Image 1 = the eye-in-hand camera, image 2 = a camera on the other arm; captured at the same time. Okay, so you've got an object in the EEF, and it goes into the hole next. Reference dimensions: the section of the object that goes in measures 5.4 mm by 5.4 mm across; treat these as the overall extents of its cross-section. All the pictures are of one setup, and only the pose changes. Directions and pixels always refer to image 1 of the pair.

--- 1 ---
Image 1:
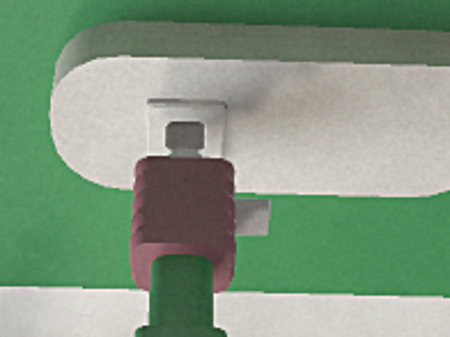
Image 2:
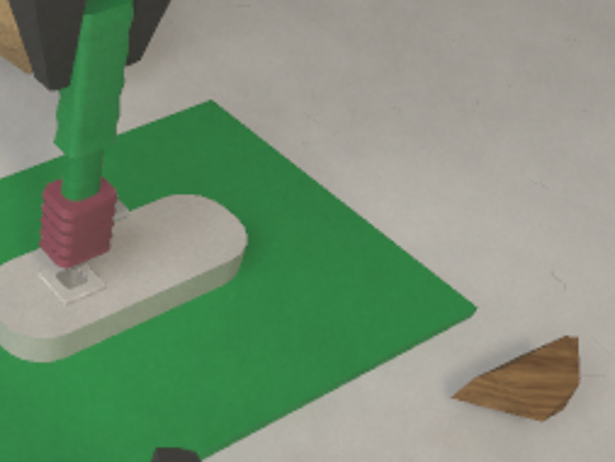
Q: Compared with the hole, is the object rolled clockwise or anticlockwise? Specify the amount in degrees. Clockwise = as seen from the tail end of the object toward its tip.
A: 0°

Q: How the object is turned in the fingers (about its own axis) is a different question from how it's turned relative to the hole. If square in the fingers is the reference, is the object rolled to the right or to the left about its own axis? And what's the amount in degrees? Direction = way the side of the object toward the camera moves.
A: 0°

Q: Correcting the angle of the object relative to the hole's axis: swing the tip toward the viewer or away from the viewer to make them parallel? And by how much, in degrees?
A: 0°

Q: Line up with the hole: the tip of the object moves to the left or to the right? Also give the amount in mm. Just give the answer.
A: 0.0 mm

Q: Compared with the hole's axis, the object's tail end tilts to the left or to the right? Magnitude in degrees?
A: 0°

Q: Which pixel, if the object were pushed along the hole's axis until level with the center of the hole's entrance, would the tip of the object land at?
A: x=185, y=136

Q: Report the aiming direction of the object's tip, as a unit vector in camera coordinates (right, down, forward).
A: [0.01, -0.80, 0.60]

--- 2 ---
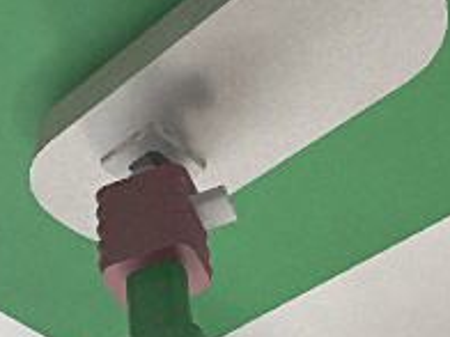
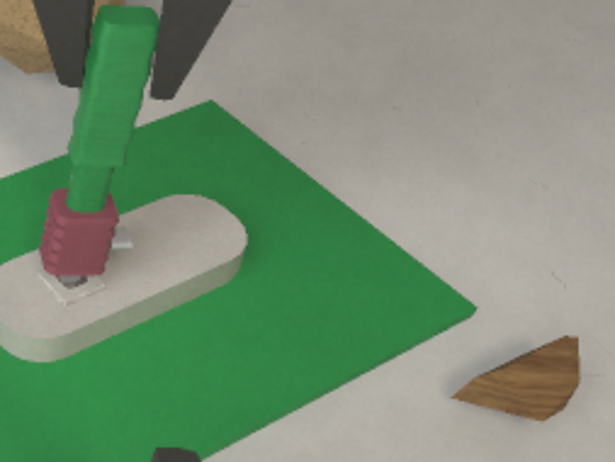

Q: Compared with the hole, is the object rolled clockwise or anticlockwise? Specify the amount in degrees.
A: 23° clockwise

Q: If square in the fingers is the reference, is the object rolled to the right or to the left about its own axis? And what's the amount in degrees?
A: 22° left

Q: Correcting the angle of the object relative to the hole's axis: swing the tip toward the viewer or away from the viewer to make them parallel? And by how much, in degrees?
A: 4° toward

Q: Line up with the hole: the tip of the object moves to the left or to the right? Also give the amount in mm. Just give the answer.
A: 0.9 mm right

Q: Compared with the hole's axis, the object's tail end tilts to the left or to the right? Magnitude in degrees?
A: 5° right

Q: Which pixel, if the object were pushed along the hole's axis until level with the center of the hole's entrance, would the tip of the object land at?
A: x=147, y=172

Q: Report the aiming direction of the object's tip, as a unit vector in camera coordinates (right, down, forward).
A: [-0.09, -0.75, 0.65]

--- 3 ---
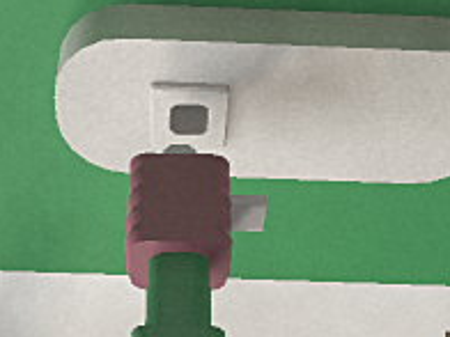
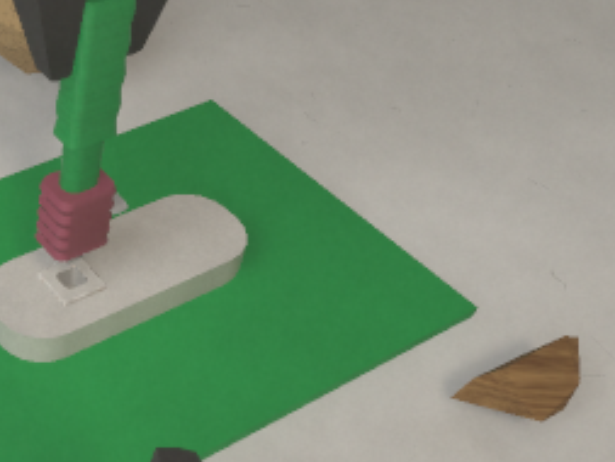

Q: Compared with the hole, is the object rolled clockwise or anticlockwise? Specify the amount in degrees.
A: 1° anticlockwise

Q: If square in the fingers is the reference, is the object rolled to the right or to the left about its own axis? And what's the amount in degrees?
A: 0°

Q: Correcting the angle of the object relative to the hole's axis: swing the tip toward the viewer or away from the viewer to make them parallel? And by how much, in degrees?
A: 1° away

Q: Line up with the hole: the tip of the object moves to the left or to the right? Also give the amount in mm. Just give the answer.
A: 1.4 mm right

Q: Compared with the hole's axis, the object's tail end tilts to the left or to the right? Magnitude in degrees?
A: 1° right

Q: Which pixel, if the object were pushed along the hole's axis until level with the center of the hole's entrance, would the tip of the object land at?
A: x=180, y=120

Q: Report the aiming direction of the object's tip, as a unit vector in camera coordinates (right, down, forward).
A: [-0.01, -0.81, 0.59]

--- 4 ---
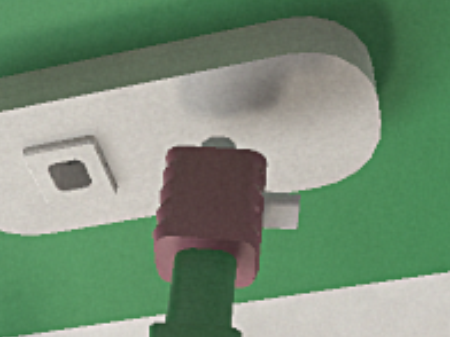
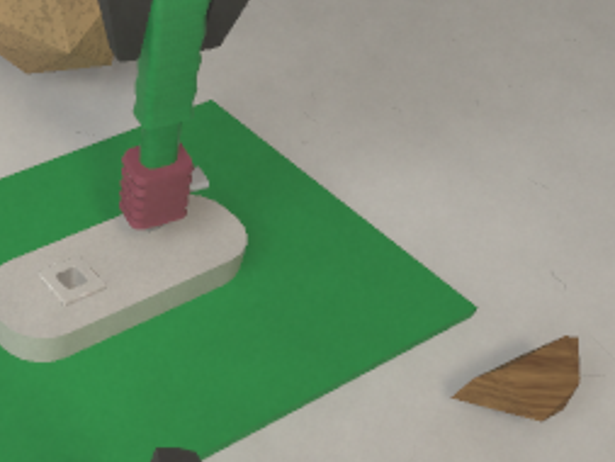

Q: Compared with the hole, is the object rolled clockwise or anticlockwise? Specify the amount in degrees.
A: 14° clockwise

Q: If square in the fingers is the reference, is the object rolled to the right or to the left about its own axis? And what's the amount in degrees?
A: 3° left

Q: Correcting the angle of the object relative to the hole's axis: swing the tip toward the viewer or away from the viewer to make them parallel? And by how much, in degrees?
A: 4° away

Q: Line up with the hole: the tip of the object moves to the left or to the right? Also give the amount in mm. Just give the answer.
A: 23.1 mm left

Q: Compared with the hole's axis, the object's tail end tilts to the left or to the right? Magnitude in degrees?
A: 5° left

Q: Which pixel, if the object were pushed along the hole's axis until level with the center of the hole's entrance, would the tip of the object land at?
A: x=219, y=132

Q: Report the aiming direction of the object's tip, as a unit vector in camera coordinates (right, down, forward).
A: [0.10, -0.82, 0.56]
